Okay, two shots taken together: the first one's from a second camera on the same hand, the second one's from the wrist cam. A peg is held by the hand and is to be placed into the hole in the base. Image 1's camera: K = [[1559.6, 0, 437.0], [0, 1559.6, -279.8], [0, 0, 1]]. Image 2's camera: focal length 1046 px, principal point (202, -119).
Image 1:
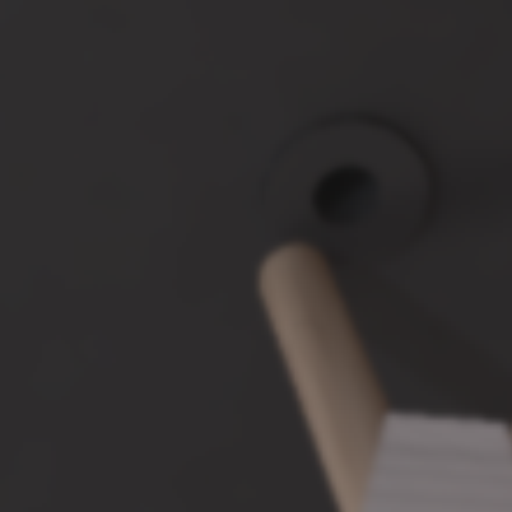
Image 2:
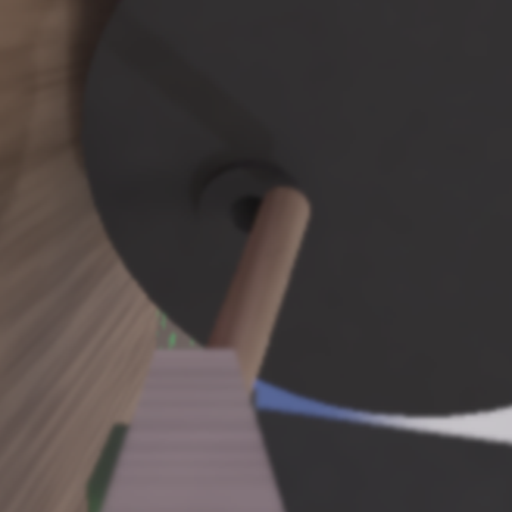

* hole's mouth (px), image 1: (347, 196)
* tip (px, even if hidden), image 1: (291, 272)
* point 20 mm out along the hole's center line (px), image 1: (380, 357)
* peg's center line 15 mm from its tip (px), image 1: (338, 387)
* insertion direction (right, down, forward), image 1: [-0.17, -0.29, 0.94]
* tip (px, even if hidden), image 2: (287, 203)
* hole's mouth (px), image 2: (252, 215)
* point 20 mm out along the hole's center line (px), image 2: (229, 332)
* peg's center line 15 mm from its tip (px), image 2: (255, 294)
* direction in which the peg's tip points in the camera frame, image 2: [0.30, -0.38, 0.87]
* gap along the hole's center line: 3.4 mm
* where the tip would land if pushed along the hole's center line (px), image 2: (290, 186)
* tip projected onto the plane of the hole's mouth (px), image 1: (288, 247)
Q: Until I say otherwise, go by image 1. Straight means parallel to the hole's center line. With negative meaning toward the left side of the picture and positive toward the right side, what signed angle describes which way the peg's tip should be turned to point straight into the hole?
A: +8°
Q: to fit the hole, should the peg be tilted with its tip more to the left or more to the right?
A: right
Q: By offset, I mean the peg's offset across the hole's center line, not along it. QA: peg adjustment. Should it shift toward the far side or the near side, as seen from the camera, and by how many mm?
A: Near side, 3.7 mm
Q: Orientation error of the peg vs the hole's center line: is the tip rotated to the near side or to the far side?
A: far side
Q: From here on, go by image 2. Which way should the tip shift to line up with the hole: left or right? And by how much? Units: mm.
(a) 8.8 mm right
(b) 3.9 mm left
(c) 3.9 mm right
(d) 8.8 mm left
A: b
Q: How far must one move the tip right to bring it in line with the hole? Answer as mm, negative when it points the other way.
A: -3.9
